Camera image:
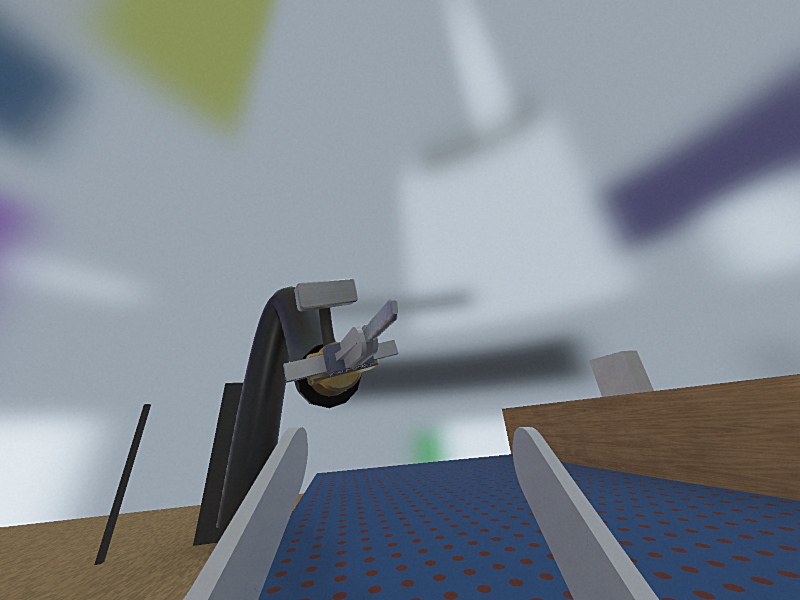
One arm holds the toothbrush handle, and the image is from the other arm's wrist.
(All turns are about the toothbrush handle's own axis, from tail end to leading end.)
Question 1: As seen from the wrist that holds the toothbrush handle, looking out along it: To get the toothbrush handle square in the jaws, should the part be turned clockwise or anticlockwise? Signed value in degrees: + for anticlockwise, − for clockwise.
-14.9

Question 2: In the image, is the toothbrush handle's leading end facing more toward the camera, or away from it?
Toward
